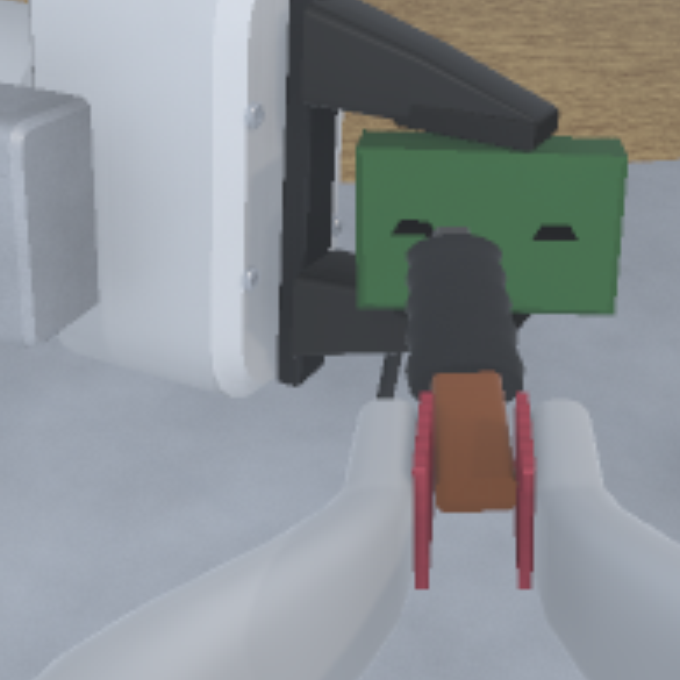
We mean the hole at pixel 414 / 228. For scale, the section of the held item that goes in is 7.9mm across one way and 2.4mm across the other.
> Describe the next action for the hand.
Swing the held item's back end 4° left and 3° toward the camera, pivoting on its tip. Twist it 2° clockwise, as seen from its back end. Shift the held item 6.8 mm left and 6.7 mm away from the camera. Then guide it straight in.

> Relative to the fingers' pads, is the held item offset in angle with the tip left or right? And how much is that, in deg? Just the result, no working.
3° left

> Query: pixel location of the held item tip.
(452, 232)

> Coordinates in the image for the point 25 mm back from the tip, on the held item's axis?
(457, 294)

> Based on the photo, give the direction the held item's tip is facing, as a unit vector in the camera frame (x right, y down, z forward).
[-0.06, -0.42, 0.90]

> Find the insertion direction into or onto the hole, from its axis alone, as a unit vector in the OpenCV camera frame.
[0.00, -0.36, 0.93]

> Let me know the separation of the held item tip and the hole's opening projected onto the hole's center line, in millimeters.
19.8

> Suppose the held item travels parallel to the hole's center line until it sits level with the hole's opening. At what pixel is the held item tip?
(454, 199)
